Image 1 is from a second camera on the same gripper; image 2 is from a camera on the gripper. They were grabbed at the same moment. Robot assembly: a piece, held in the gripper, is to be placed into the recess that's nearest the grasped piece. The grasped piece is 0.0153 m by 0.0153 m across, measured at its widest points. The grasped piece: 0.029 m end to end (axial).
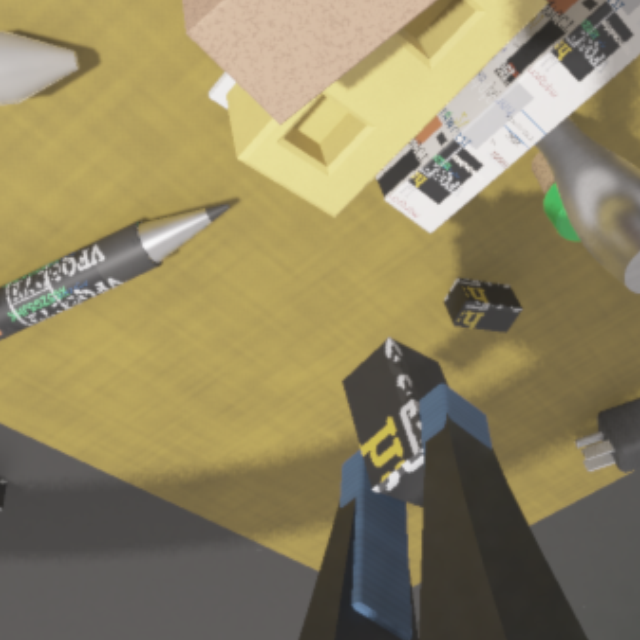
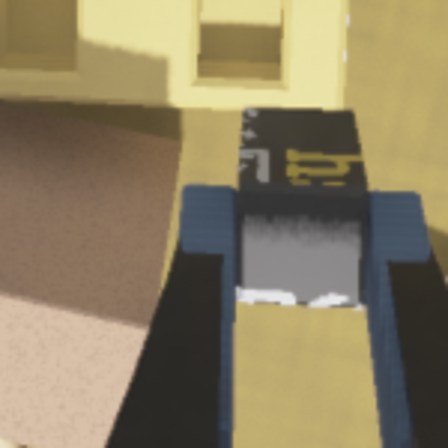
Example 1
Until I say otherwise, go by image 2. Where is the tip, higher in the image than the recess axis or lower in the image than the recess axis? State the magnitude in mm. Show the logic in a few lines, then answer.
Tip at [296, 157], recess at [240, 40]
Gap along the axis ≈ 82.7 mm
Pushed straight in, it lands at [279, 19]
Its miss has a component of 21.2 px toward the top of the picture
Scale that way ≈ 4.61 px/mm
Offset = 21.2 / 4.61 = 4.6 mm
=> Higher, 4.6 mm
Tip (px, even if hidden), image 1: [389, 368]
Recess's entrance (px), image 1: [326, 134]
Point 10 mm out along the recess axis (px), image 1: [332, 153]
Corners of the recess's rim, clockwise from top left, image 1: [323, 96], [368, 128], [328, 170], [283, 141]
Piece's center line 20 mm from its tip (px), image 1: [415, 442]
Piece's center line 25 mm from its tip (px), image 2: [300, 232]
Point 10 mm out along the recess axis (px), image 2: [240, 52]
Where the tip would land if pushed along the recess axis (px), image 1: [320, 161]
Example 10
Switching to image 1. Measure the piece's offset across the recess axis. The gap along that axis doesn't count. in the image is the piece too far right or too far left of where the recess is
too far left
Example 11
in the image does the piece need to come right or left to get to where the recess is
right
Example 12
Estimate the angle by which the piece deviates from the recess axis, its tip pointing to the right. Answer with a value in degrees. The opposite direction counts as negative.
-1
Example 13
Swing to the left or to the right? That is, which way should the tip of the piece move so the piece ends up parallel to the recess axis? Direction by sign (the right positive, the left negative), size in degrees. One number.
1
